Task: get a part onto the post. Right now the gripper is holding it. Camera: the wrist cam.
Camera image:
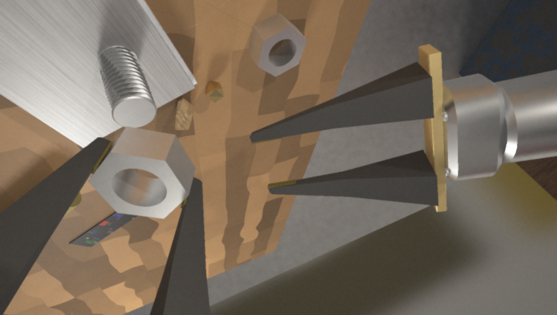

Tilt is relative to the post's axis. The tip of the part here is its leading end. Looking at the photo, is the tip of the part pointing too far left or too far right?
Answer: It's pointing too far right.
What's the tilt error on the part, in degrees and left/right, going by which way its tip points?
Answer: 25° right
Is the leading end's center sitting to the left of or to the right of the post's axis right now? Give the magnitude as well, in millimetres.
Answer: 0.8 mm right
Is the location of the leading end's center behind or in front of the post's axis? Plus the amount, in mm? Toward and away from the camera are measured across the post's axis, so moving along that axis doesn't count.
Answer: 3.5 mm behind
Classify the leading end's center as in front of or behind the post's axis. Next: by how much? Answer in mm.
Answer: 3.5 mm behind
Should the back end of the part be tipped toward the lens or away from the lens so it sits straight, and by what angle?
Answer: Away from the lens, 16°
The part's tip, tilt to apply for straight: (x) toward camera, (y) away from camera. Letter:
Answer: x
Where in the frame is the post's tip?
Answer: [135, 113]
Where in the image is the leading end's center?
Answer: [151, 161]
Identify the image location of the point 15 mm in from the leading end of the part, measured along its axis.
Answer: [143, 180]
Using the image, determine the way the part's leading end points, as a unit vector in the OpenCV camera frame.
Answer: [-0.04, -0.63, 0.77]
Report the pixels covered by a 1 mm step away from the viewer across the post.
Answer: 1.4
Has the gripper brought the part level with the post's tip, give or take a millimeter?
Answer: no
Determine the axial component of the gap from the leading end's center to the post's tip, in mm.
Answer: 32.6
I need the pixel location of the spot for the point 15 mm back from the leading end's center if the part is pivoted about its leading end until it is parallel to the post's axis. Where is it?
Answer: [159, 183]
